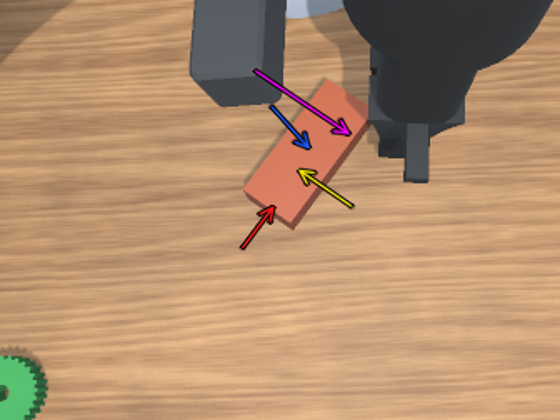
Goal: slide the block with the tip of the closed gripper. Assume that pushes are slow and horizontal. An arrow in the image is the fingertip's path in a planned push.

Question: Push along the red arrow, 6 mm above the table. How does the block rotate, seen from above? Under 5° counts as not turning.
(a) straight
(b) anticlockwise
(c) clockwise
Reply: a
